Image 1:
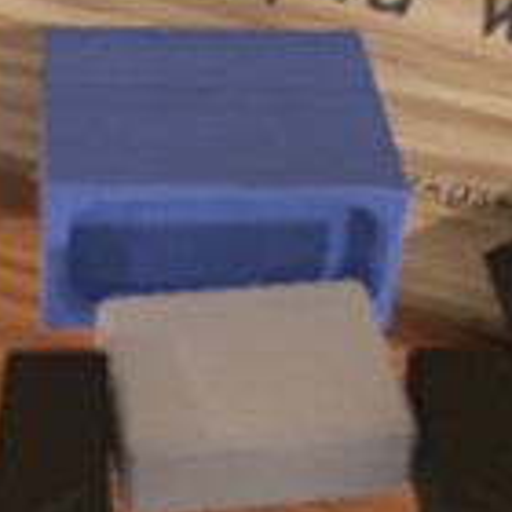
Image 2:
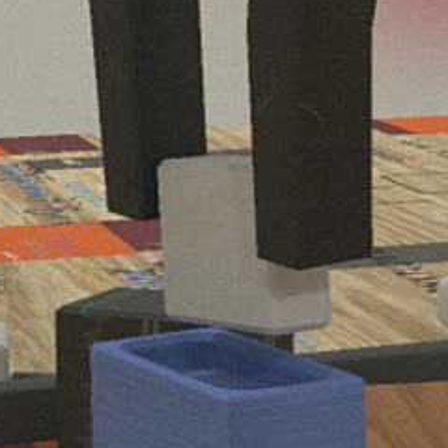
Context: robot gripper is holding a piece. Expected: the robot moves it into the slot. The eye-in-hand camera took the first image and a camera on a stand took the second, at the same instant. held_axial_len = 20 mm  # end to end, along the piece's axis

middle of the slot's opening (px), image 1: [222, 262]
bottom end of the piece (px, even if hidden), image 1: [229, 318]
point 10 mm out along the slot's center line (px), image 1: [233, 331]
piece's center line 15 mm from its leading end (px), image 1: [259, 430]
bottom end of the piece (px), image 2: [246, 323]
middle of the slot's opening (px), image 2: [222, 359]
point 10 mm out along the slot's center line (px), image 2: [220, 279]
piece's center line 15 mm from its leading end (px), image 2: [240, 203]
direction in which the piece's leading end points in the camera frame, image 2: [0.06, 1.00, -0.02]
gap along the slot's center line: 3.9 mm
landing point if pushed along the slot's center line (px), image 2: [247, 354]
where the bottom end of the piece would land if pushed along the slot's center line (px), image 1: [225, 291]
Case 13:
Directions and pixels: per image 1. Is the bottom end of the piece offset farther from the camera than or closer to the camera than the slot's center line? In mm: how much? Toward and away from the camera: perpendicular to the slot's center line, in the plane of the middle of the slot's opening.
3.9 mm farther
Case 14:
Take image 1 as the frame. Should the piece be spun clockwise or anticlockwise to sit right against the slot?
clockwise
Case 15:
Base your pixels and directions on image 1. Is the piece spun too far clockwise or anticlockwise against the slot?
anticlockwise
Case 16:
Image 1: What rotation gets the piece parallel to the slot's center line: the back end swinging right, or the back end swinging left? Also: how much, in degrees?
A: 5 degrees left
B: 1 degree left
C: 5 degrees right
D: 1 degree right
A
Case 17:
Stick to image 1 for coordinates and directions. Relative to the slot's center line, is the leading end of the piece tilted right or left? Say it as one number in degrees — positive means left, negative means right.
5
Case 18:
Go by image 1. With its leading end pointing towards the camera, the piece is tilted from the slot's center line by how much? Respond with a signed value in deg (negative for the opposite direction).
1
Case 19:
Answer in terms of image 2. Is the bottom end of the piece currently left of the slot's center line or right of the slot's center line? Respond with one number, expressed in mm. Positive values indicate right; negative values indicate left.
3.1
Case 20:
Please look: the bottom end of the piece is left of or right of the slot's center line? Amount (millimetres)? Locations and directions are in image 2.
3.1 mm right
